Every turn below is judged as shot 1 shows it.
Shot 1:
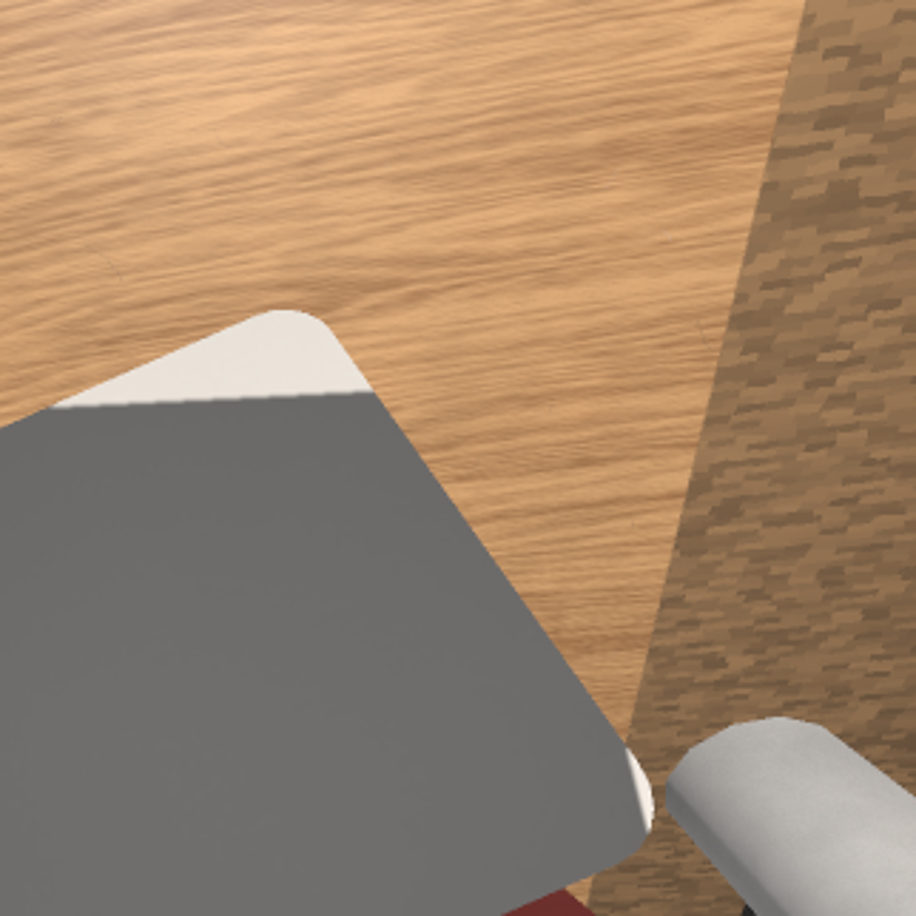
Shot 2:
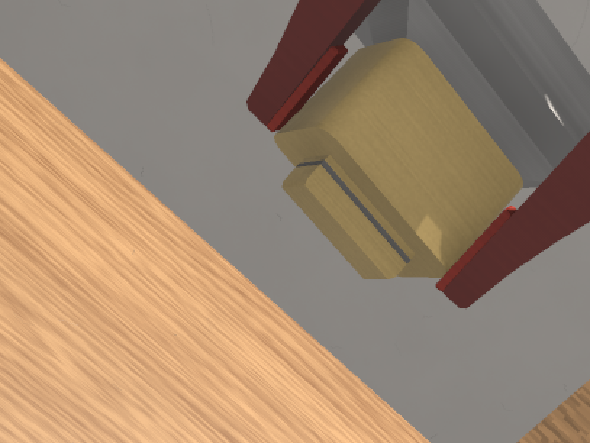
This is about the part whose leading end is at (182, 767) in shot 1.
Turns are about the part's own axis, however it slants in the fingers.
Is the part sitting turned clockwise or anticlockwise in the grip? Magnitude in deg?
25° anticlockwise
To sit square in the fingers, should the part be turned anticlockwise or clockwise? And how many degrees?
25° clockwise
